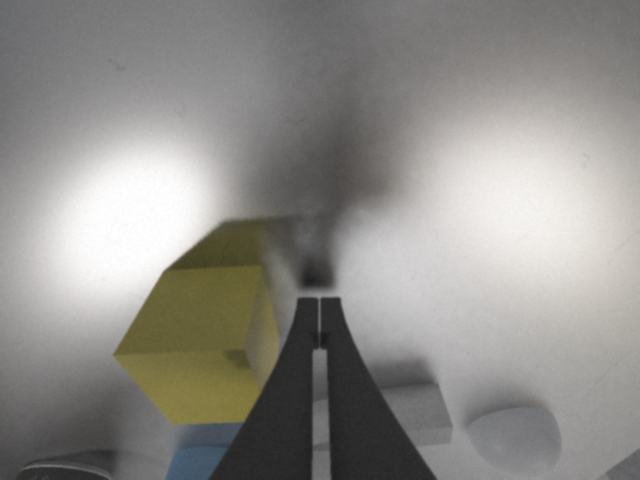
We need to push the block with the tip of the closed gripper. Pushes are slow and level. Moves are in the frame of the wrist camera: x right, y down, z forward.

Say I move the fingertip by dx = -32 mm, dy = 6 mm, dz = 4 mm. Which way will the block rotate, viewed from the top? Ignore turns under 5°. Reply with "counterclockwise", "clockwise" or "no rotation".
no rotation

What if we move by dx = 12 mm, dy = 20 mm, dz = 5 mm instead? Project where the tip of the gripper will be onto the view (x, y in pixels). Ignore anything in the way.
(347, 349)
